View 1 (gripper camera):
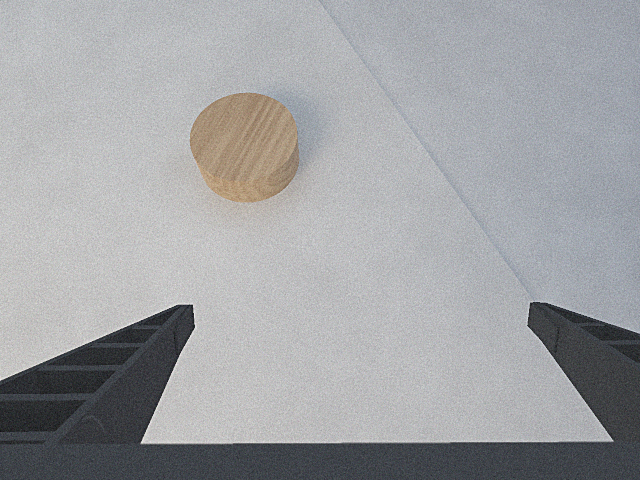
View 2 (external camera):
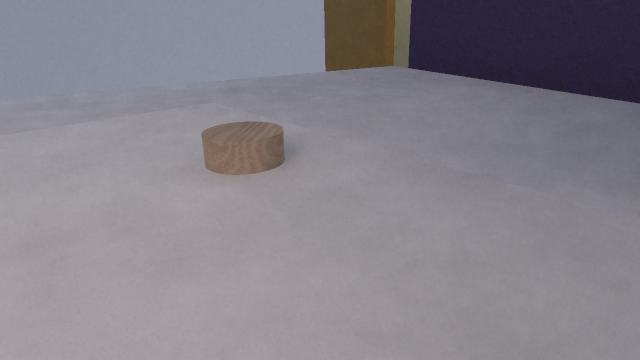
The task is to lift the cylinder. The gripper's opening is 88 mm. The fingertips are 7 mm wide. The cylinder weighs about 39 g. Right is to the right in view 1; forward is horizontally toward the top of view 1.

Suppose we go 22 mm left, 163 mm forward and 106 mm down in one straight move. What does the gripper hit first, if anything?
The cylinder
